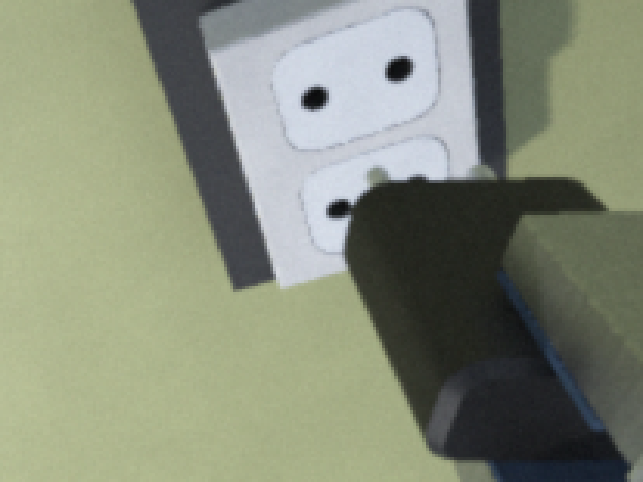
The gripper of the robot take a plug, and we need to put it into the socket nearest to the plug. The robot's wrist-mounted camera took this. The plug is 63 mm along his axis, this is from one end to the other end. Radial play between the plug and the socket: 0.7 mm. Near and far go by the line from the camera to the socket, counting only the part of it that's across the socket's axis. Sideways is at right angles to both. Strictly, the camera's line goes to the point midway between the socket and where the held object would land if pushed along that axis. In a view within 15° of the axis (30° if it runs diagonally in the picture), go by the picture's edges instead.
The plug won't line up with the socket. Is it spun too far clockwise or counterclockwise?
It's spun 20.1° too far clockwise.
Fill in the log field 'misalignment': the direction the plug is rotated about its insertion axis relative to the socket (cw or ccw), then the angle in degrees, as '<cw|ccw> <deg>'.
cw 20.1
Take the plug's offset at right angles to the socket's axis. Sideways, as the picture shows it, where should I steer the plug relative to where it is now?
Further left
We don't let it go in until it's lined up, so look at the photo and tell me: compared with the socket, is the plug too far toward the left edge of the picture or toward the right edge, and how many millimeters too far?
Toward the right edge, 2 mm
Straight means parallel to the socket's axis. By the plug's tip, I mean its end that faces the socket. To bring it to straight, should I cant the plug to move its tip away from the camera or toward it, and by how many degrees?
Tip toward the camera, 2.7°
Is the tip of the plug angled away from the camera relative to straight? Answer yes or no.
yes
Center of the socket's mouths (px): (356, 84)
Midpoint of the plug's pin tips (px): (425, 174)
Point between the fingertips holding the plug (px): (536, 326)
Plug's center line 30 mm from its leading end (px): (489, 267)
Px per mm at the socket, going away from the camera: 3.7
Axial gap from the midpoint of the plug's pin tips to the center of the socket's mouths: 3.9 cm
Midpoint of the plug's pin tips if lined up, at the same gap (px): (414, 177)
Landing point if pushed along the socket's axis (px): (366, 81)
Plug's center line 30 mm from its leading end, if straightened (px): (490, 274)
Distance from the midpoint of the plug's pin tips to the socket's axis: 0.2 cm
